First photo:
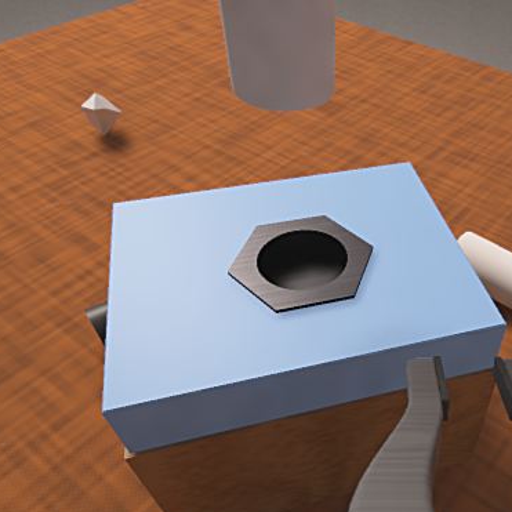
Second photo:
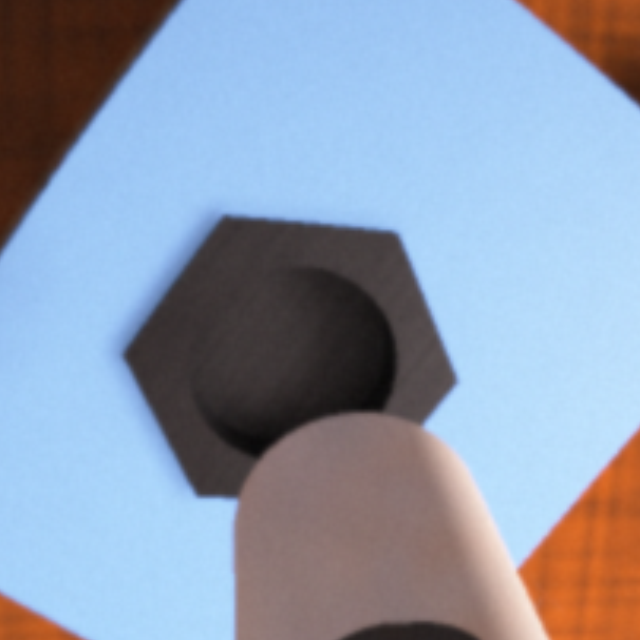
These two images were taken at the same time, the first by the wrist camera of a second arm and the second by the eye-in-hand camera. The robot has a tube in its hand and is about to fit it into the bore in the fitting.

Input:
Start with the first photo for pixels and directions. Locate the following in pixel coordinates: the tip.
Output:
(284, 85)

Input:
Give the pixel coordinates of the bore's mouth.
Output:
(302, 258)

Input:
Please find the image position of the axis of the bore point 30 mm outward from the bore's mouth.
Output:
(293, 187)

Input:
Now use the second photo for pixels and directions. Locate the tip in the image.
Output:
(358, 531)

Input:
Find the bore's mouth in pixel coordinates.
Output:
(293, 367)

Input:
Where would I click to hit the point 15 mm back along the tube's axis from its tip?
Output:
(372, 589)

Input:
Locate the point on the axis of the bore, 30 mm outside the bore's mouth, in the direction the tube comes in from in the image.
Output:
(315, 425)

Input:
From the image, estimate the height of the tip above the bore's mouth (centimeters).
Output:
6.13 cm

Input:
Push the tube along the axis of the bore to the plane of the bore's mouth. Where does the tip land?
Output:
(302, 380)

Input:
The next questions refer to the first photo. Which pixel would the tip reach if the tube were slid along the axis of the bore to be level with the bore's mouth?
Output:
(303, 253)

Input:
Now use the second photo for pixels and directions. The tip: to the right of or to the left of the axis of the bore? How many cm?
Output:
Right, 0.06 cm

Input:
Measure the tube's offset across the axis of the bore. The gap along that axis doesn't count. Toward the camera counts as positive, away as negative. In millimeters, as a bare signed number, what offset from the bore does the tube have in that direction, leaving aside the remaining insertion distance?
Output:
-2.7

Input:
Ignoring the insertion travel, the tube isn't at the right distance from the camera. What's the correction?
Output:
Bring it closer to the camera.

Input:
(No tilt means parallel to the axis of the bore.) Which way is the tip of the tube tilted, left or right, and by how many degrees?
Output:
Right, 3.2 degrees

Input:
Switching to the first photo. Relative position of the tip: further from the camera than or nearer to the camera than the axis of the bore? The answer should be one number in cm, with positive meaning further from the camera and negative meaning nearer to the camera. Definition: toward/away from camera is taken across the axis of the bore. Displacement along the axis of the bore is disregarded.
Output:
0.26

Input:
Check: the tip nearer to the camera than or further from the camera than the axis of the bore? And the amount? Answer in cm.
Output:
Further, 0.26 cm
